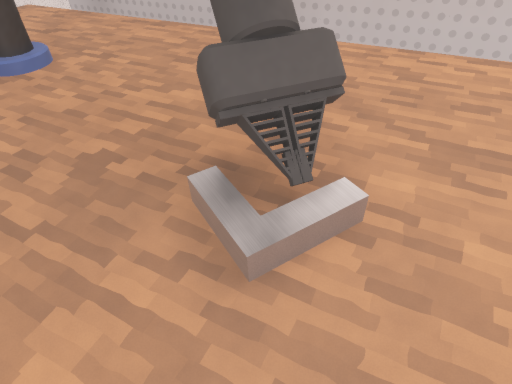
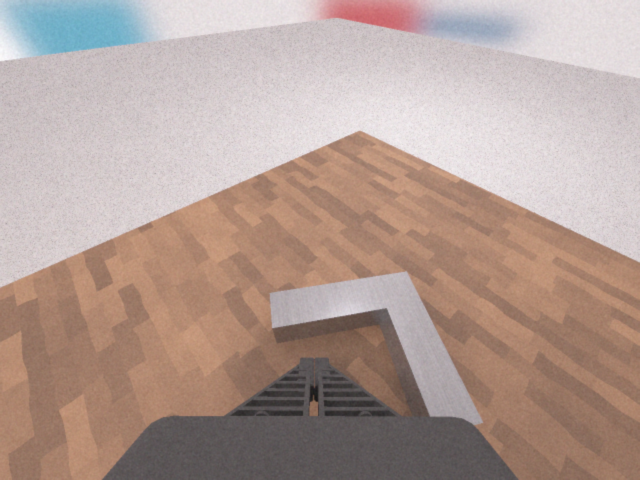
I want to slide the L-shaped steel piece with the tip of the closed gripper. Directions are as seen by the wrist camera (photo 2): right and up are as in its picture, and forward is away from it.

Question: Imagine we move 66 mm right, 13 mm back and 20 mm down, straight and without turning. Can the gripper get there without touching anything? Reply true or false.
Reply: false

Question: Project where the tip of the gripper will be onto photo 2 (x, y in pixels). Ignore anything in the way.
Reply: (440, 414)

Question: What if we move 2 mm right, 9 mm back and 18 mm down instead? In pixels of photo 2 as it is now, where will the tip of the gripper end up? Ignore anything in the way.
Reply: (317, 404)

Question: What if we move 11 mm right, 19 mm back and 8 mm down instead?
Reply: (336, 397)

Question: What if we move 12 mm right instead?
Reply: (334, 364)

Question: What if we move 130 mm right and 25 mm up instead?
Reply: (540, 320)

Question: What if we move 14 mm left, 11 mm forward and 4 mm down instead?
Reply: (292, 361)
